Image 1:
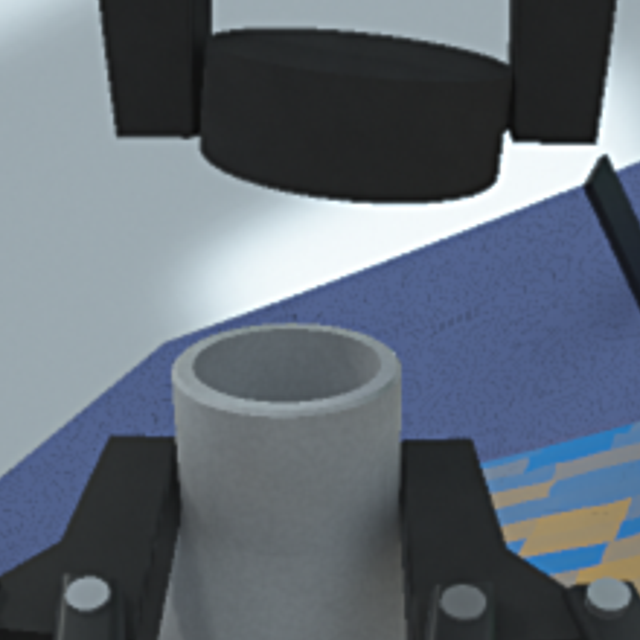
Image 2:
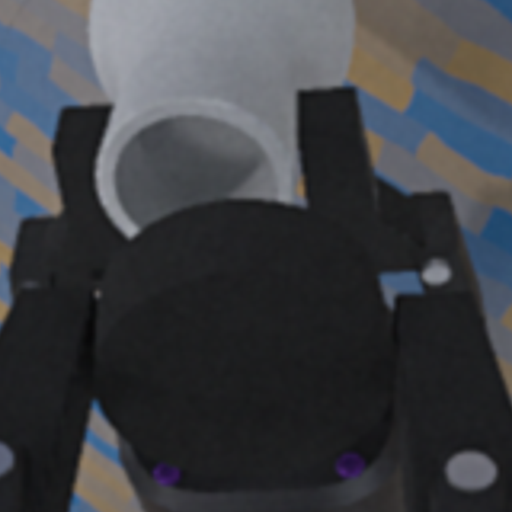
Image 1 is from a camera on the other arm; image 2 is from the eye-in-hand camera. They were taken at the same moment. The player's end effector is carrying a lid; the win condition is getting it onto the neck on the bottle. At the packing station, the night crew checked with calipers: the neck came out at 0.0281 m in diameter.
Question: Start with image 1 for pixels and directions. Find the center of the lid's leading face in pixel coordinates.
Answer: (349, 159)
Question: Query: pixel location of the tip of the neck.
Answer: (286, 362)
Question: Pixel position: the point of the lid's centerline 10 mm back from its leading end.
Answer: (358, 72)
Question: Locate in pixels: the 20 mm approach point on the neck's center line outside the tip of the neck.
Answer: (283, 203)
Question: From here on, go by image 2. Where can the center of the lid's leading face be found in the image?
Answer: (240, 308)
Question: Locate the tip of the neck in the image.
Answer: (195, 186)
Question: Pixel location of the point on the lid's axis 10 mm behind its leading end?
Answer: (245, 368)
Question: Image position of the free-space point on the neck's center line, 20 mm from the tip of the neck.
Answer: (180, 275)
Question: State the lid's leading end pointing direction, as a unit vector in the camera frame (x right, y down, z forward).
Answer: [-0.11, -0.45, 0.88]
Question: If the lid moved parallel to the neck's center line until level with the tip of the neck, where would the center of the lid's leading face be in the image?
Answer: (250, 190)
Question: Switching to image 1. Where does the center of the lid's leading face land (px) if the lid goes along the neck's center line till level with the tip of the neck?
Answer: (349, 366)
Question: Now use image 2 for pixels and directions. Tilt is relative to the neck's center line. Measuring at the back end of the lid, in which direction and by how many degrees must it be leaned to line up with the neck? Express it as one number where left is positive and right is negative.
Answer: +6.4°
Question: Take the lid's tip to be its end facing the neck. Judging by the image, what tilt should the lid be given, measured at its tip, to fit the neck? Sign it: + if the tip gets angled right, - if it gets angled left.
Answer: 6.4°
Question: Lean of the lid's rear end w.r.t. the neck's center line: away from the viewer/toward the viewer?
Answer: Away
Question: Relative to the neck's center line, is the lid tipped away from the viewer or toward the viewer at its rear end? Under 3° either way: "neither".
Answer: neither
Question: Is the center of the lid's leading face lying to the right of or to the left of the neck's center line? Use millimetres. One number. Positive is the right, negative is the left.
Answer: 7.7
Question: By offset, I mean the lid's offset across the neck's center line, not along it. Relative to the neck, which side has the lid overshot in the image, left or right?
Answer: Right
